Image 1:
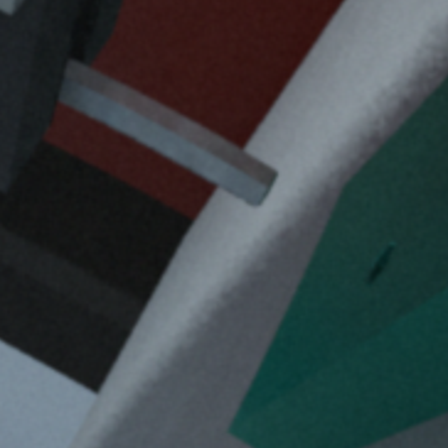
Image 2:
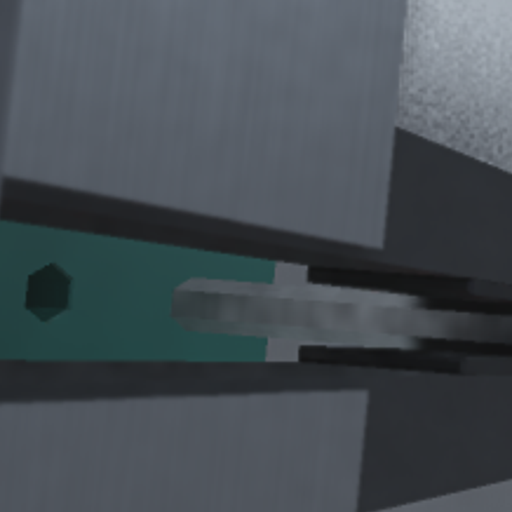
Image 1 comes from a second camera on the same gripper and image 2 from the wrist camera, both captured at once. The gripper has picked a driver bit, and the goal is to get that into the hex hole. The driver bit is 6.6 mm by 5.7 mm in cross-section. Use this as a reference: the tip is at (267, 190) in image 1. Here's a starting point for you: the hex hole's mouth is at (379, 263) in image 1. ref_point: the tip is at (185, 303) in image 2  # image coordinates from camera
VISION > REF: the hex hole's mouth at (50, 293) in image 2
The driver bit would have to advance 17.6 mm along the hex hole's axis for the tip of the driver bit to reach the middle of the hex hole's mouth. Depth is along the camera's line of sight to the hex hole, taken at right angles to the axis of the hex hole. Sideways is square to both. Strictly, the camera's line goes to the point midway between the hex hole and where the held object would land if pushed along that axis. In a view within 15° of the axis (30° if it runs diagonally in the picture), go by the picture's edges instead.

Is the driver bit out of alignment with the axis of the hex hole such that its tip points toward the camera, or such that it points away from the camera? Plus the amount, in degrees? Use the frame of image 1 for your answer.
0°
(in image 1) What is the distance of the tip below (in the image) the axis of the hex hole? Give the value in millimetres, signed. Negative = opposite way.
0.0
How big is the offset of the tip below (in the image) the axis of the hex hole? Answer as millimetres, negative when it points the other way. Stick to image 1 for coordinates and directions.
0.0
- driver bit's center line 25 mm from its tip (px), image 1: (98, 96)
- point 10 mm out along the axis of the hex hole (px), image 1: (317, 221)
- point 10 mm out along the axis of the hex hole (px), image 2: (126, 299)
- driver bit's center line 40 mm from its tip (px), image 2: (501, 329)
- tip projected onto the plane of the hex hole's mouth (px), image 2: (50, 293)
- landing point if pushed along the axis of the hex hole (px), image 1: (379, 263)
